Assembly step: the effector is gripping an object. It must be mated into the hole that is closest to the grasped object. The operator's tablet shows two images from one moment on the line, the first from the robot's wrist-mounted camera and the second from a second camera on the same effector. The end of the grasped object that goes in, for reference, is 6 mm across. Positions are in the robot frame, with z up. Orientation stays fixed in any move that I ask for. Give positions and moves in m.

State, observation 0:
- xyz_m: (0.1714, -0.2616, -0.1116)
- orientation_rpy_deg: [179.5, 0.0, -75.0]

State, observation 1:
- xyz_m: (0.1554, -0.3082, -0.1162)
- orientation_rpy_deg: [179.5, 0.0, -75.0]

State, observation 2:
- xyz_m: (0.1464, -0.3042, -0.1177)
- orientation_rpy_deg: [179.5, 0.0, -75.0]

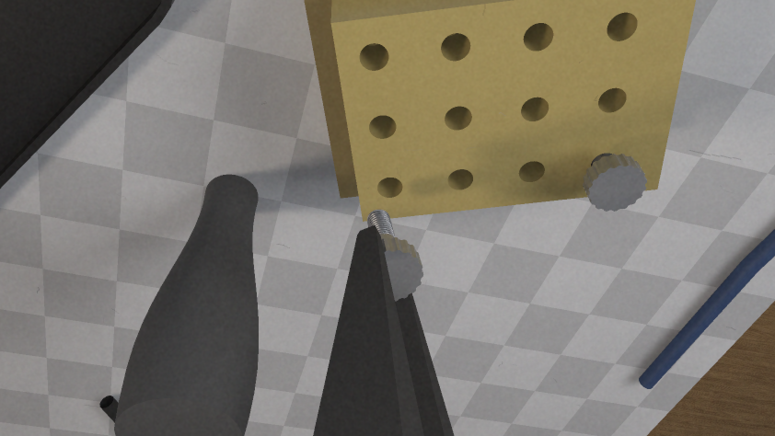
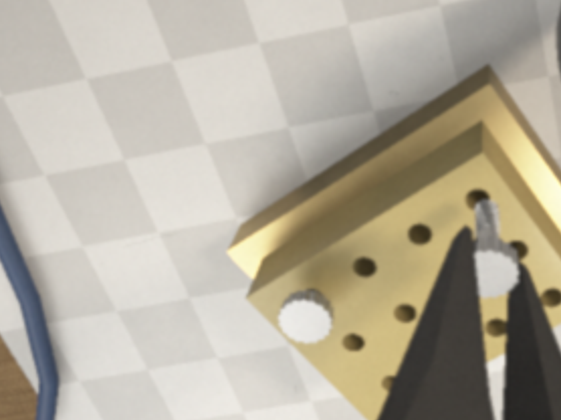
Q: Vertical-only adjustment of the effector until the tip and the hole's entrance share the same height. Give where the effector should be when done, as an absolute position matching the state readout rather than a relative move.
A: (0.1464, -0.3042, -0.1284)

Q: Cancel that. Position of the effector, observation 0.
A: (0.1714, -0.2616, -0.1116)
